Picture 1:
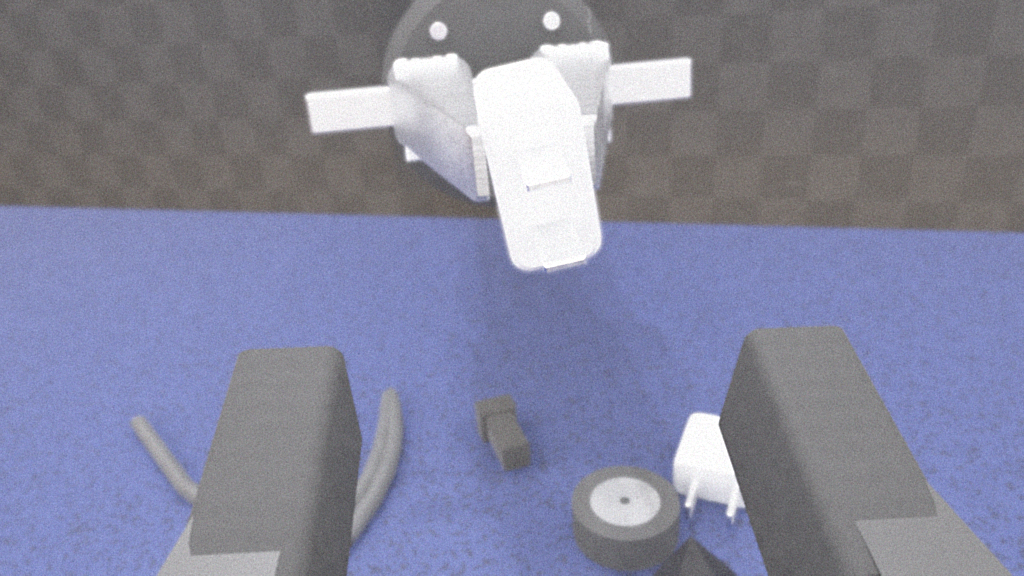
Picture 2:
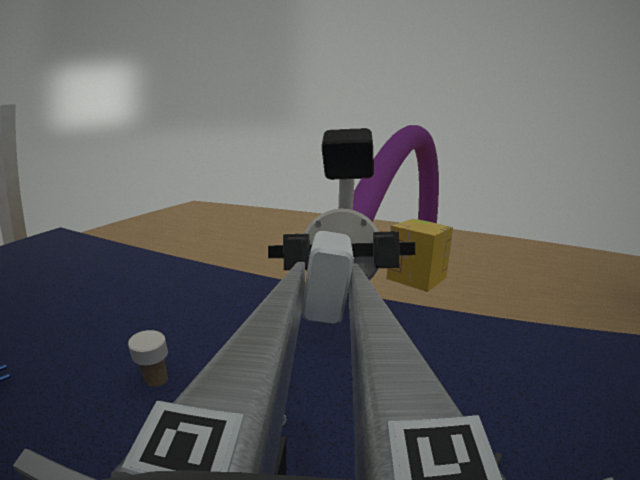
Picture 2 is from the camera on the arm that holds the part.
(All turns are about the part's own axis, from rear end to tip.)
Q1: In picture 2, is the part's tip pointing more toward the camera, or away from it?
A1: Away
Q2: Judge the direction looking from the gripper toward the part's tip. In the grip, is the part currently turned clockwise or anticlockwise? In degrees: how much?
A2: Clockwise, 8°
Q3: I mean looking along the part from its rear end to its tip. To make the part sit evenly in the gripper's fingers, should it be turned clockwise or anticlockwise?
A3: Anticlockwise
